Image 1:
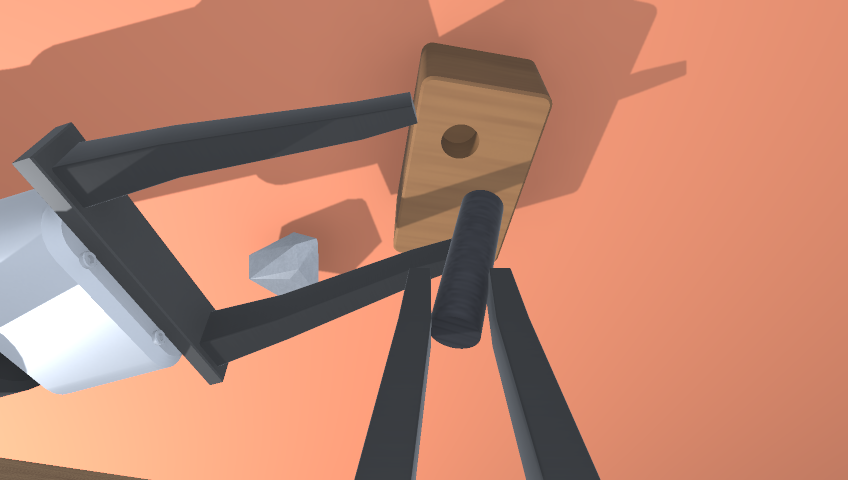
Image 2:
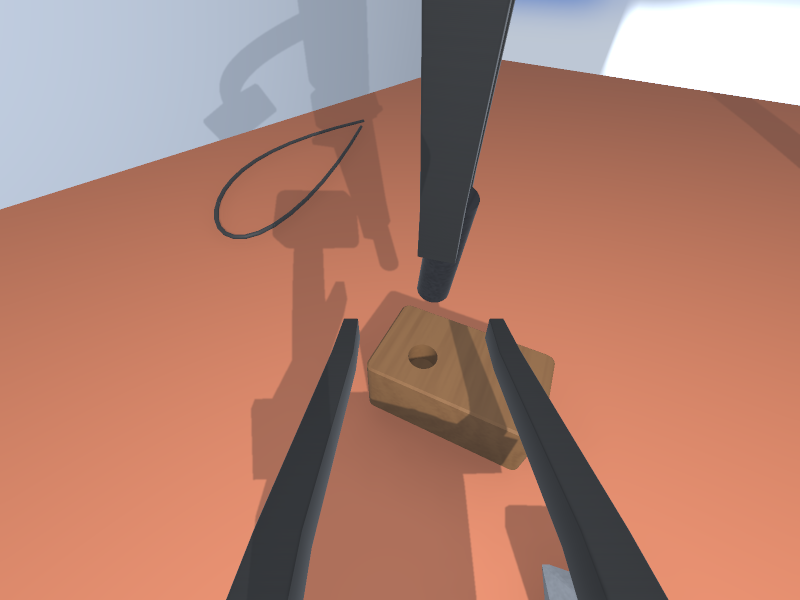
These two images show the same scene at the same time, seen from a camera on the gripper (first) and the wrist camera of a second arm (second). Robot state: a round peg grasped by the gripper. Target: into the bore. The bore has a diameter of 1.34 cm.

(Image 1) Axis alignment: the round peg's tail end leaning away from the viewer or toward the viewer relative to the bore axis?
Away
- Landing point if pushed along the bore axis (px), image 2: [424, 348]
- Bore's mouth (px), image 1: [460, 141]
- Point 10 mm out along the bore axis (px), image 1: [461, 156]
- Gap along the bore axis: 38.2 mm
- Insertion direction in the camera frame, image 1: [0.00, -0.64, 0.77]
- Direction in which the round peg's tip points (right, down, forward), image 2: [-0.05, 0.51, 0.86]
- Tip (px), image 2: [433, 288]
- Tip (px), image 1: [482, 206]
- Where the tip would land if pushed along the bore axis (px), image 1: [472, 141]
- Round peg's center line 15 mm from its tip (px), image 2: [439, 264]
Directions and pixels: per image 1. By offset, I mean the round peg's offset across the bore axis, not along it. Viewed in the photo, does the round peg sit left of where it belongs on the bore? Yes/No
No
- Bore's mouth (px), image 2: [422, 356]
